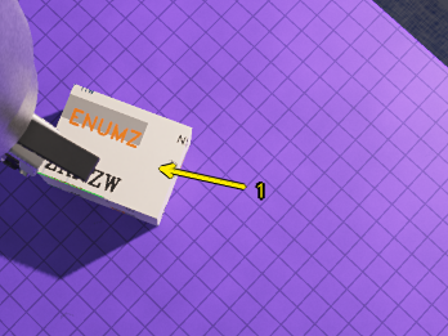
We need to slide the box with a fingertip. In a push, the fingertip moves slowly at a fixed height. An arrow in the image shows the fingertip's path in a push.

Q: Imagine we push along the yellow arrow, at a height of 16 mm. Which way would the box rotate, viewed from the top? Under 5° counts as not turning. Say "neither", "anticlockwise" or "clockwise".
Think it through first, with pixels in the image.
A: The push goes from (243, 186) to (162, 168).
In the image, it goes mostly left.
The center of mass is at (117, 157).
The push's line passes through the center of mass.
Pushing left, through the center of mass, slides it with almost no turn.
Answer: neither
